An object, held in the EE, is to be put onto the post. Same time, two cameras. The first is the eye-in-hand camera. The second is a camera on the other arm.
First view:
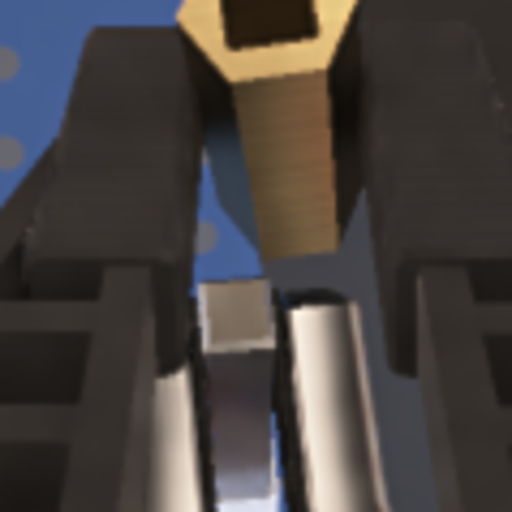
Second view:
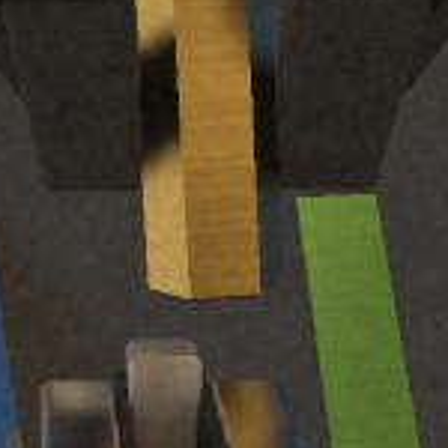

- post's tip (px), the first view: (236, 311)
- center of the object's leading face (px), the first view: (291, 195)
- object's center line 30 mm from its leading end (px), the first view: (269, 21)
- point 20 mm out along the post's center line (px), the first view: (234, 216)
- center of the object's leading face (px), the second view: (216, 286)
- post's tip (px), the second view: (163, 346)
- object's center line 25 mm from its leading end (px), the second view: (203, 25)
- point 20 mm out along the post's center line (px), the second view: (167, 127)
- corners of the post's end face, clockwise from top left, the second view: (132, 339), (189, 339), (196, 355), (136, 354)
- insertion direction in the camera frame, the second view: [0.00, 0.99, 0.16]
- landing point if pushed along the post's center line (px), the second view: (215, 323)
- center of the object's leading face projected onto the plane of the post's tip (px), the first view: (290, 212)

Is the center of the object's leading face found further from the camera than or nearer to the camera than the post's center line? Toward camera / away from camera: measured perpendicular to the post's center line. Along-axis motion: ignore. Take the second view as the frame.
further

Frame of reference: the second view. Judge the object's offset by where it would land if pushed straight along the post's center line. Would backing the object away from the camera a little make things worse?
Yes

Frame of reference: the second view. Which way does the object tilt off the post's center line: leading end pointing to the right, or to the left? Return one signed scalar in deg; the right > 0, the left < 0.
+4.4

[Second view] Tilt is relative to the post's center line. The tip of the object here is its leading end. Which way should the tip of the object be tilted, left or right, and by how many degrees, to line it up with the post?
Left, 4.4 degrees

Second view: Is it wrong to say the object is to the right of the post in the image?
No
